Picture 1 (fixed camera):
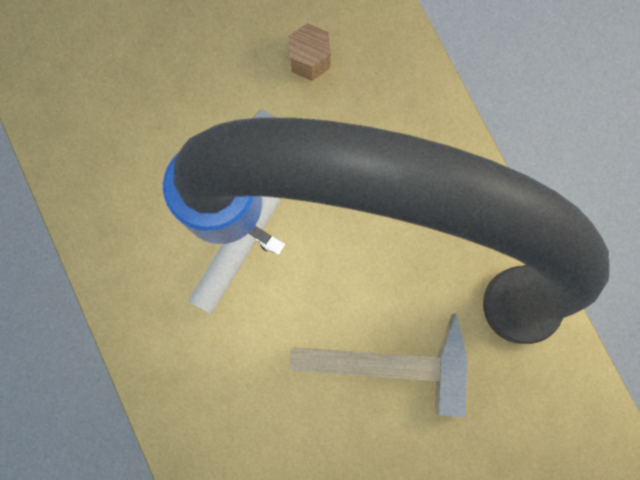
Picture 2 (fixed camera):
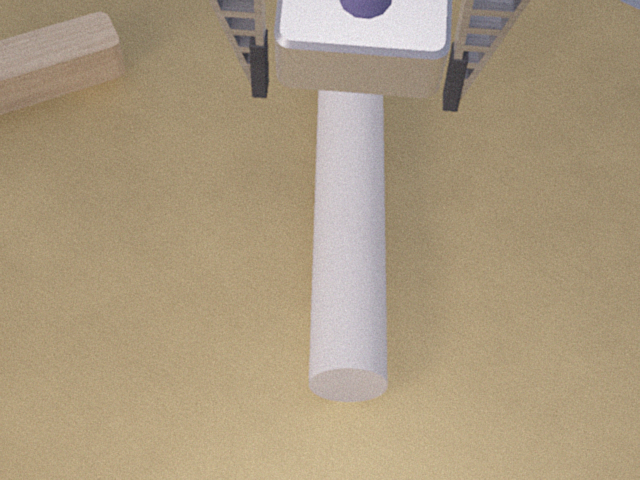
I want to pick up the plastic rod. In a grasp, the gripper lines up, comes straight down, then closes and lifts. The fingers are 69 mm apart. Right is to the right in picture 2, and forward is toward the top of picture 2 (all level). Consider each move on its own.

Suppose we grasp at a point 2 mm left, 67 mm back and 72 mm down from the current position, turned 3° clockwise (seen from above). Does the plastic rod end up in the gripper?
Yes.

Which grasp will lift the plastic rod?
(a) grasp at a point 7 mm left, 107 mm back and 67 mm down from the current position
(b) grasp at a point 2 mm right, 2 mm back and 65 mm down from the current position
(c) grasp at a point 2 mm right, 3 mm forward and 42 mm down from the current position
(b)

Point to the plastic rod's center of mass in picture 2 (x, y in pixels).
(349, 192)

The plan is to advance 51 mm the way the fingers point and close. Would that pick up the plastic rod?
No.

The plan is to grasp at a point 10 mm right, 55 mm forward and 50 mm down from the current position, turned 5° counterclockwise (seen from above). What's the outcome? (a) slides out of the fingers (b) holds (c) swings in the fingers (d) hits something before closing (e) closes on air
a

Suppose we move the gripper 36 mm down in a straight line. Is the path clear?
Yes.

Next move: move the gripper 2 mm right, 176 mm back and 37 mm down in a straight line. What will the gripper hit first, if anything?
Nothing

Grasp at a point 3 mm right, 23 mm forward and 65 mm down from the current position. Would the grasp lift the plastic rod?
Yes.

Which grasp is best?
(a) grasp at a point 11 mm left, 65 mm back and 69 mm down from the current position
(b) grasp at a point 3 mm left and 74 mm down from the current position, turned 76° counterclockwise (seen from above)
(a)

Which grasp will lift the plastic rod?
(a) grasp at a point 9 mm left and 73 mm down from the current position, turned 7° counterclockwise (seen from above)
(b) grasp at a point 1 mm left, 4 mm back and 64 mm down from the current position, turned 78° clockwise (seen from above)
(a)
